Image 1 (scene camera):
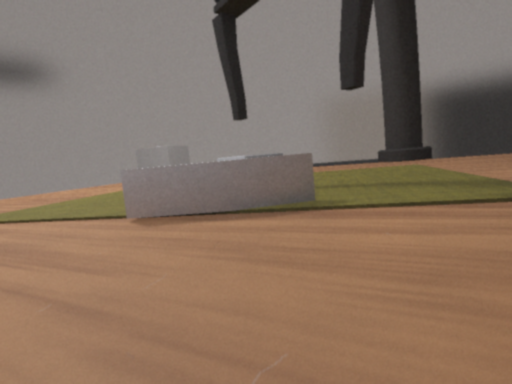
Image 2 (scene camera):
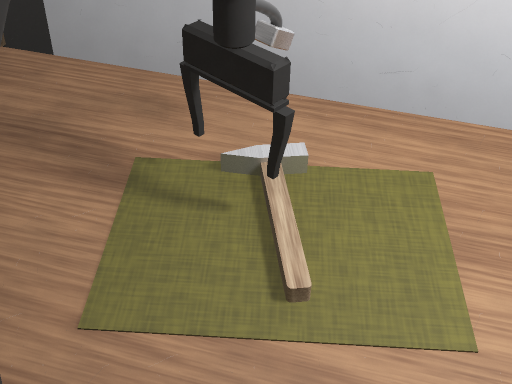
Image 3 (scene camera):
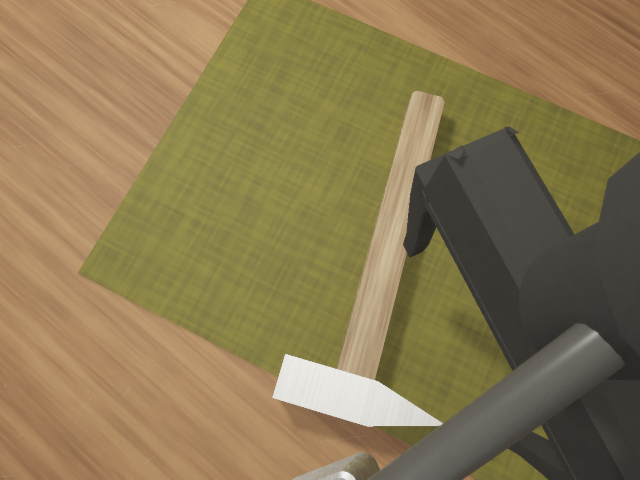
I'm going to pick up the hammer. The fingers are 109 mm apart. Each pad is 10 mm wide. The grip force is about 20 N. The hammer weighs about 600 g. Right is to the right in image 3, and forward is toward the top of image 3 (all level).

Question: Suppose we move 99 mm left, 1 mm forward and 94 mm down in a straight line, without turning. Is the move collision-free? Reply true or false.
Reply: false
